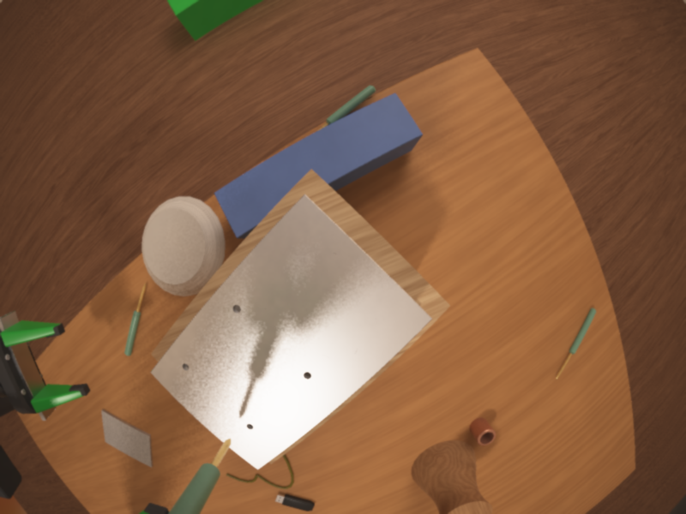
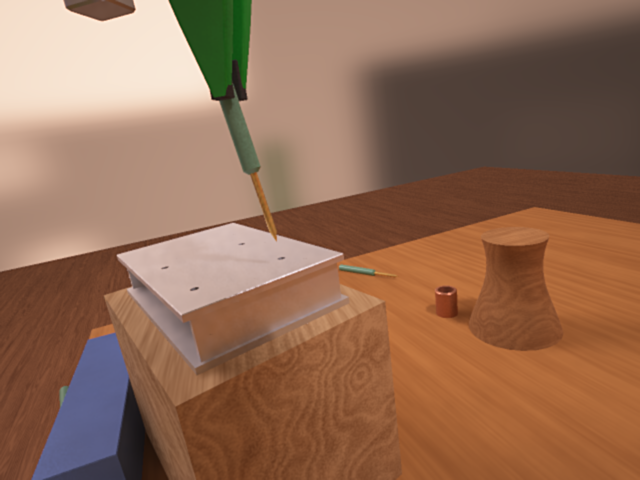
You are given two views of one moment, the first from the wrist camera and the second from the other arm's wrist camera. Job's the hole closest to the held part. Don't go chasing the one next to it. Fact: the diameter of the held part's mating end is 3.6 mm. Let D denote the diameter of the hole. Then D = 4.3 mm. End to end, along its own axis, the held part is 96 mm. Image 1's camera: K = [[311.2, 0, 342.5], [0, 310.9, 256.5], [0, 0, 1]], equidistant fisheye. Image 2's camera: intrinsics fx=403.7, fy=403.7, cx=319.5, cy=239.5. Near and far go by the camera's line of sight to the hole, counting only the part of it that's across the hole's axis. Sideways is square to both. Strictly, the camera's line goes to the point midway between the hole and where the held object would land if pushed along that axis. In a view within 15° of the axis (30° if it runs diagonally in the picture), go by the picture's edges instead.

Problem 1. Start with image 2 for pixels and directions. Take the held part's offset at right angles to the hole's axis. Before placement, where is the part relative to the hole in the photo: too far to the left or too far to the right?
It's too far to the left.

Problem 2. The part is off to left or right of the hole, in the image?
Left

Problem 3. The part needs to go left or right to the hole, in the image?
Right

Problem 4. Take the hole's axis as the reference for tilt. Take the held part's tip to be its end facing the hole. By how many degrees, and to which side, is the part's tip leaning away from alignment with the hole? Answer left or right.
9 degrees, right

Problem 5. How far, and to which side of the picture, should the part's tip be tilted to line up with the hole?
9° to the left

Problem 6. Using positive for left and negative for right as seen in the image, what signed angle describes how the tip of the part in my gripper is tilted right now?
-9°

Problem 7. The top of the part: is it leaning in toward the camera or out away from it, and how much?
Out away from the camera, 9 degrees

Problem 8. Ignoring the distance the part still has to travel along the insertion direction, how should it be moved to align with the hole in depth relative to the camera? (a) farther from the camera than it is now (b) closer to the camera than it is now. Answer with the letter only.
a

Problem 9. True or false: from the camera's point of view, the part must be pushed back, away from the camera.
True
